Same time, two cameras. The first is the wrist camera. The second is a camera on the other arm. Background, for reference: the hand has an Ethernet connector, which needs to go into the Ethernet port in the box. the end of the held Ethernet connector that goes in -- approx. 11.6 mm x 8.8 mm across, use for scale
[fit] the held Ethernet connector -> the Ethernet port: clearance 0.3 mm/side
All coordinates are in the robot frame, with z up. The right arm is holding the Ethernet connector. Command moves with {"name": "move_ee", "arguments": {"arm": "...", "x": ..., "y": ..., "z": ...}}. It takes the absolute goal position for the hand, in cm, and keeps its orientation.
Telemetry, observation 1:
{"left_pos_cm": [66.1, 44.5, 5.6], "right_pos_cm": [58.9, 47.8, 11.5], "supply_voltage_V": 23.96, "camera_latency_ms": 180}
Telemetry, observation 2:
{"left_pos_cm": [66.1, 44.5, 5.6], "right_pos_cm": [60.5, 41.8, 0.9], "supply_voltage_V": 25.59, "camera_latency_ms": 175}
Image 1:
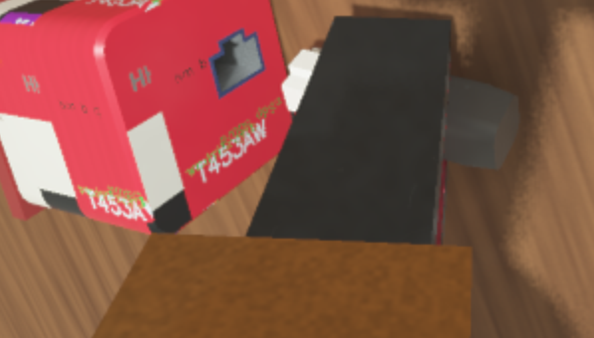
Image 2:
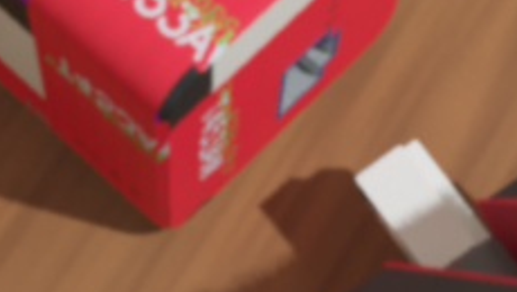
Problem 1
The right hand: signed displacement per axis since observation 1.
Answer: [1.6, -6.0, -10.6]
